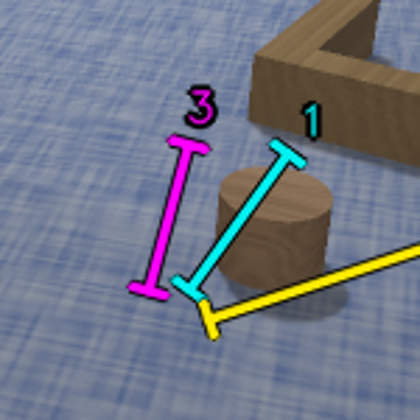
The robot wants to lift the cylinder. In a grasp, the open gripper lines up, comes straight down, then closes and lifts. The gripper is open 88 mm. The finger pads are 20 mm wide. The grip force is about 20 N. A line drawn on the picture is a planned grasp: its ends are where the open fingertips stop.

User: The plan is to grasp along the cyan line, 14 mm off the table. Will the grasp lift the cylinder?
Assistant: Yes.
